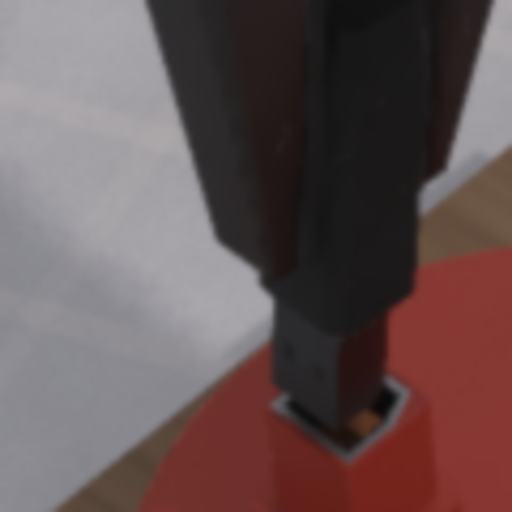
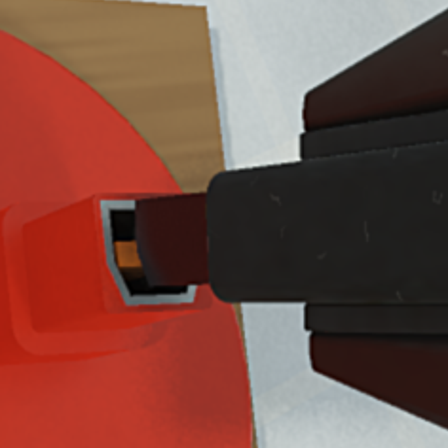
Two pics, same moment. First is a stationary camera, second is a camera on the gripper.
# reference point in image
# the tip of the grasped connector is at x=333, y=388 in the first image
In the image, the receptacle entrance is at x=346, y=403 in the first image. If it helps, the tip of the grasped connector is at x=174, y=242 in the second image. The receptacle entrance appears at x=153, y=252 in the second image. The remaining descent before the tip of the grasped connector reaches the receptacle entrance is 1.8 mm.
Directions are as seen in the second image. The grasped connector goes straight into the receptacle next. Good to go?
Not yet. Tilt the grasped connector's back end 8° toward the top of the picture, pivoting on its tip. Move the grasped connector 1 mm toward the viewer. Then slide it straight in.
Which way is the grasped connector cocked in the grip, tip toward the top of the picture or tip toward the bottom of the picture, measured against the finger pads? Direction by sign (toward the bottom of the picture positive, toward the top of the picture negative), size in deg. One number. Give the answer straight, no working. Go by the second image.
0
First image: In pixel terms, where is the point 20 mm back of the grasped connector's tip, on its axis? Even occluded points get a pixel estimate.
x=339, y=218
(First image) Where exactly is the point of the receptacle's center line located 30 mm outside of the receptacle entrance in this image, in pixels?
x=320, y=172
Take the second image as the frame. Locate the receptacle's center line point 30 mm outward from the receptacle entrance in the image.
x=389, y=175
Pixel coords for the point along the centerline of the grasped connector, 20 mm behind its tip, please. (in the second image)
x=327, y=232
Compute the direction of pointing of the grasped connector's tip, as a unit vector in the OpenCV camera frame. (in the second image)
[-0.49, -0.01, 0.87]
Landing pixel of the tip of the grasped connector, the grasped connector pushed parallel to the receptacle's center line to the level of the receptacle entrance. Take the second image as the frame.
x=162, y=246
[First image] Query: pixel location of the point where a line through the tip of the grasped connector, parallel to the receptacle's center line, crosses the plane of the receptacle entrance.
x=334, y=401
